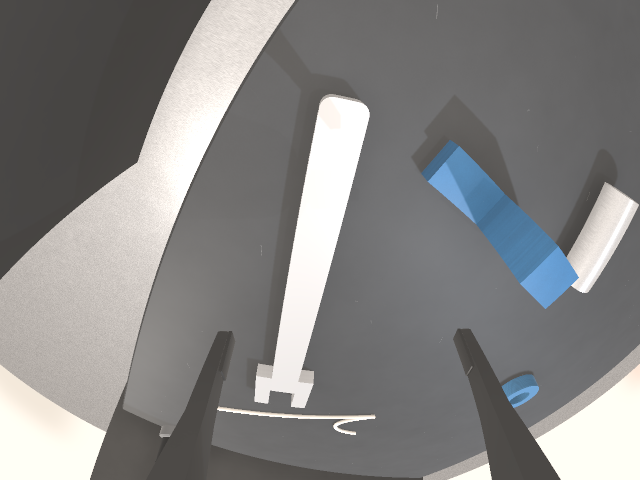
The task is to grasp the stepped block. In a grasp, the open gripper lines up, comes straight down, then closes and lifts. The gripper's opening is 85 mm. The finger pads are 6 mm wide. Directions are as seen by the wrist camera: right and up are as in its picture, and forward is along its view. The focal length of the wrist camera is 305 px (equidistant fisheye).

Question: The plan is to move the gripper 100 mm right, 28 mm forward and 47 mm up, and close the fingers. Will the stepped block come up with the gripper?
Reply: No.
